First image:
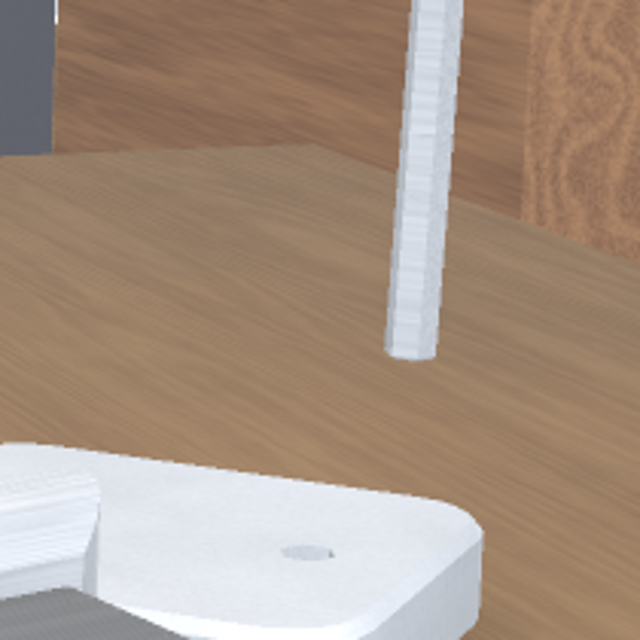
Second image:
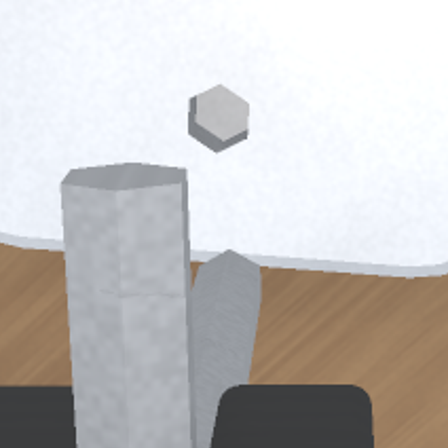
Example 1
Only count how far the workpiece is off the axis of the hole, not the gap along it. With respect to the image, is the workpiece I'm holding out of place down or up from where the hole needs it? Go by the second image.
down
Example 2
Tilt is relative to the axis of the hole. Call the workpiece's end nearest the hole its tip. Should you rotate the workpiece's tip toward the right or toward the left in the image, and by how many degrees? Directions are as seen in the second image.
Toward the right, 2°
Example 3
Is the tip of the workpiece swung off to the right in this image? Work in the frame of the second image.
No.
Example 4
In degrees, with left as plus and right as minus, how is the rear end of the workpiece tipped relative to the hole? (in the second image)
-2°
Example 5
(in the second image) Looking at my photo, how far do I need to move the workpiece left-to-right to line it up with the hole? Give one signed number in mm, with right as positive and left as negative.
-3.1 mm
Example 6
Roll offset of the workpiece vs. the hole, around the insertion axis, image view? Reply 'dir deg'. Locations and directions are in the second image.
ccw 4
